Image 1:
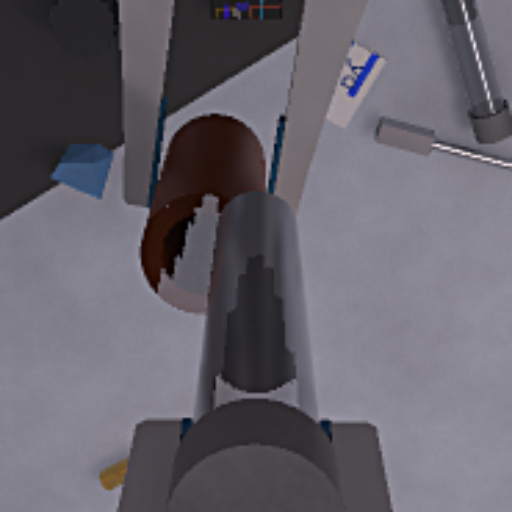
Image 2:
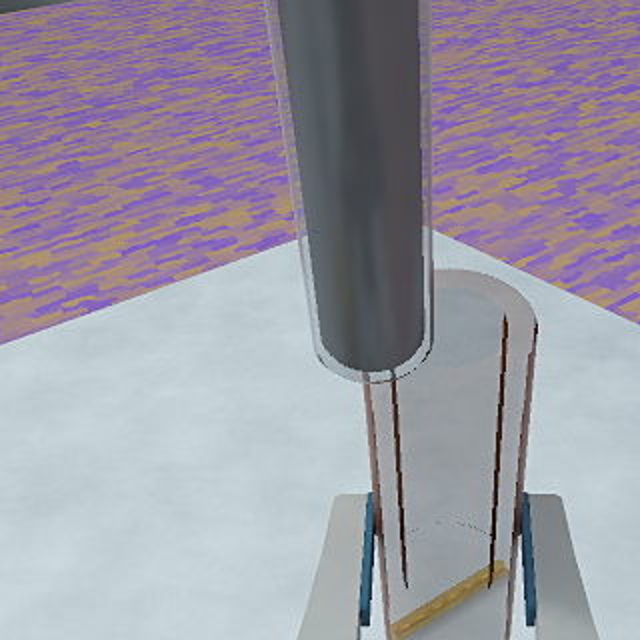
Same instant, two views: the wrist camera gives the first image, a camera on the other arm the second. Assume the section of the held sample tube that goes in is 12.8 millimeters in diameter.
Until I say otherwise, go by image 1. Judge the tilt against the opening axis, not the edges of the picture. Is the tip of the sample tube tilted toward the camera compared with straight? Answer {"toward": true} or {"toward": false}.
{"toward": false}

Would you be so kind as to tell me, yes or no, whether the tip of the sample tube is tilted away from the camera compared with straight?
Yes

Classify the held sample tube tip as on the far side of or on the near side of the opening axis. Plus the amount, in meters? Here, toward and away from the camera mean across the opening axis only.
near side, 0.0055 m

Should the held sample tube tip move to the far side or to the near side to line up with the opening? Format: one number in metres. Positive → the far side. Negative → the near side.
0.0055

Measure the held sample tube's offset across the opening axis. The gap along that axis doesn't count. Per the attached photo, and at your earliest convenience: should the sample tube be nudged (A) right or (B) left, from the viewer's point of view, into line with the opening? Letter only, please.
B

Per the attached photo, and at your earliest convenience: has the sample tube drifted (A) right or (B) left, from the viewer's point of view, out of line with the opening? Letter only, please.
A

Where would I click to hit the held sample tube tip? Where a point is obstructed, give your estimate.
[257, 230]

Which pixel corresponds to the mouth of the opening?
[203, 254]

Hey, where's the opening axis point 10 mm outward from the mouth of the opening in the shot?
[200, 273]

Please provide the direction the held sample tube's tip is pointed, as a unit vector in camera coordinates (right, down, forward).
[0.01, -0.35, 0.94]

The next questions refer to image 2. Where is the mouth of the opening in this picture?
[448, 325]

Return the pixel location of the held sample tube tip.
[373, 344]

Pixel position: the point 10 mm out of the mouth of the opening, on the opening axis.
[448, 252]

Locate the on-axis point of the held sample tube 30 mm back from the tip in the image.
[354, 83]

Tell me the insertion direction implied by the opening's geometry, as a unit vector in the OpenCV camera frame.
[0.00, 0.64, 0.77]

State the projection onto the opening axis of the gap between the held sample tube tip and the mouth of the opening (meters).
0.0027 m

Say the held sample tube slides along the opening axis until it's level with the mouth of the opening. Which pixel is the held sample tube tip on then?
[375, 363]

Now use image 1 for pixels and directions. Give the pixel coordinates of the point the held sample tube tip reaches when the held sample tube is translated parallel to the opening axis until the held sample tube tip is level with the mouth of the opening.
[257, 225]

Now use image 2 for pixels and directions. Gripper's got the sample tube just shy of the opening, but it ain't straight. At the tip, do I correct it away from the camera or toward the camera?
Toward

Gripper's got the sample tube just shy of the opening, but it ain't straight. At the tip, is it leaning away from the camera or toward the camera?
Away

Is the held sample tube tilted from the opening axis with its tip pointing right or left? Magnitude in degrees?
left, 0.1°
